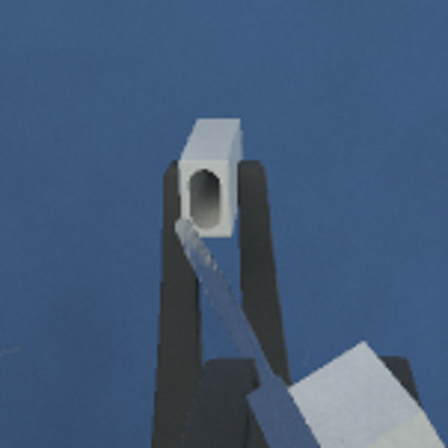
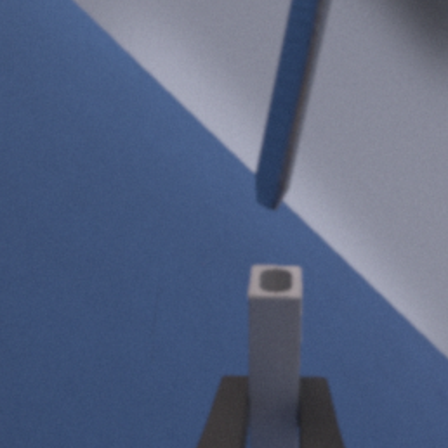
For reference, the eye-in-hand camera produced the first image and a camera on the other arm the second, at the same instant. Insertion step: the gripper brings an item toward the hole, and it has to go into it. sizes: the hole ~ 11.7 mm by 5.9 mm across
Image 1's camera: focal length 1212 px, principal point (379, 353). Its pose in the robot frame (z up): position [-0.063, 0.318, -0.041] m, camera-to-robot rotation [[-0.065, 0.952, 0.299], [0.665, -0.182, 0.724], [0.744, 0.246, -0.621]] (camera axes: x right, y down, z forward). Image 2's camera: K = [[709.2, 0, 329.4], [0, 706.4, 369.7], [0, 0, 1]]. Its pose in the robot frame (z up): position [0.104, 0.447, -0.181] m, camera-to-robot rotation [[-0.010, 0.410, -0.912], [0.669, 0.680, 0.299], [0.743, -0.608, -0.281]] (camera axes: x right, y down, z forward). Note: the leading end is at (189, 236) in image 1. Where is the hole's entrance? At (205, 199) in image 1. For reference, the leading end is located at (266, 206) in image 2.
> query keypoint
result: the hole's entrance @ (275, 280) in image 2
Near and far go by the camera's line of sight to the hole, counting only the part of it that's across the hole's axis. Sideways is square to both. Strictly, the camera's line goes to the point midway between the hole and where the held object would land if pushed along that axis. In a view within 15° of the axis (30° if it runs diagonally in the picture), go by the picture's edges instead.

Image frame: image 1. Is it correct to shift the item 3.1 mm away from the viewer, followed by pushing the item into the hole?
Not yet. That move goes the wrong way. Tilt the item's back end 9° to the left and 9° away from the viewer, pivoting on its leading end. Roll it 29° clockwise, as seen from its back end. Shift the item 3.1 mm toward the viewer. Then slide it straight in.

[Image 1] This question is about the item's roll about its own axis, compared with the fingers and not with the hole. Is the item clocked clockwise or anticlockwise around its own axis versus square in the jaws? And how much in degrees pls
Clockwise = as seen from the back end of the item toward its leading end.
Anticlockwise, 30°

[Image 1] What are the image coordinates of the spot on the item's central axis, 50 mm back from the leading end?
(226, 307)

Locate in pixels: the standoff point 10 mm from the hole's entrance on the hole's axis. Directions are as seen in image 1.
(200, 214)

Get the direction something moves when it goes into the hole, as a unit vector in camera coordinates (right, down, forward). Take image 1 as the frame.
[-0.05, -0.38, 0.92]

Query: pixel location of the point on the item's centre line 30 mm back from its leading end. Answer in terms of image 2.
(308, 12)

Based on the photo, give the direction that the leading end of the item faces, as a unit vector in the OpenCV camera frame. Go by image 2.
[-0.25, 0.89, 0.38]

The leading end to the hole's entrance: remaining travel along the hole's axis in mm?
14.4 mm

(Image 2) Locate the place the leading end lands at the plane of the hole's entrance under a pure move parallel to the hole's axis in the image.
(266, 285)

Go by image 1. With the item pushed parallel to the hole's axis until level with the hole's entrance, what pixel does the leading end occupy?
(197, 213)

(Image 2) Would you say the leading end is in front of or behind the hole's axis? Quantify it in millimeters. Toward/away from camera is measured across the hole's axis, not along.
In front, 2.7 mm

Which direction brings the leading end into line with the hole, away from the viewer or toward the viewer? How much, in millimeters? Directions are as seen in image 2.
Away, 2.7 mm
